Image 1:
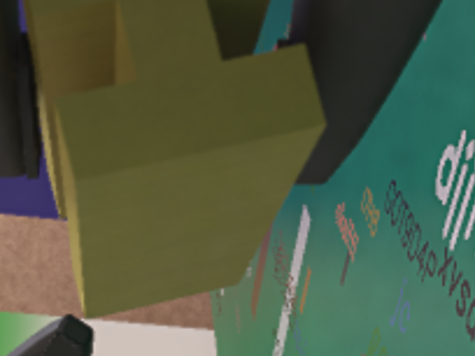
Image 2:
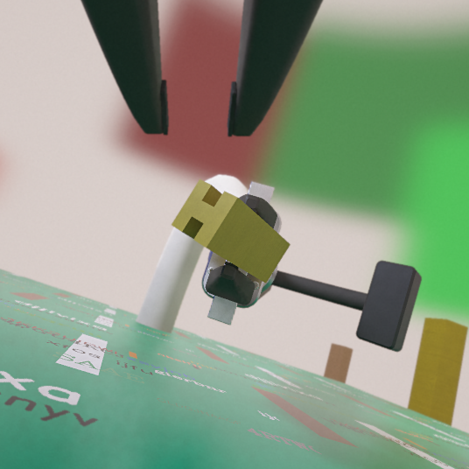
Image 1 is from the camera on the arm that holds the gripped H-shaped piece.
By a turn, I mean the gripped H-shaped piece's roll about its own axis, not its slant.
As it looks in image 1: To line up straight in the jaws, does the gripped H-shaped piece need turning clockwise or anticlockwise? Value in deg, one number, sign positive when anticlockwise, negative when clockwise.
-15
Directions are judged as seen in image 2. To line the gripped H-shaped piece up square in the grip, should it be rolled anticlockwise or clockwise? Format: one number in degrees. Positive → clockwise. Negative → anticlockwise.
-15
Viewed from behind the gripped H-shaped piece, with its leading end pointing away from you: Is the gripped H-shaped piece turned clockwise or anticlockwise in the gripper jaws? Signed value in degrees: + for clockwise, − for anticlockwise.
-15
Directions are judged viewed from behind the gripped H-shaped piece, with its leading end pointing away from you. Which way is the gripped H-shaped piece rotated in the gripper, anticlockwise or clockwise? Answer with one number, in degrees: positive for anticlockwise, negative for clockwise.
15
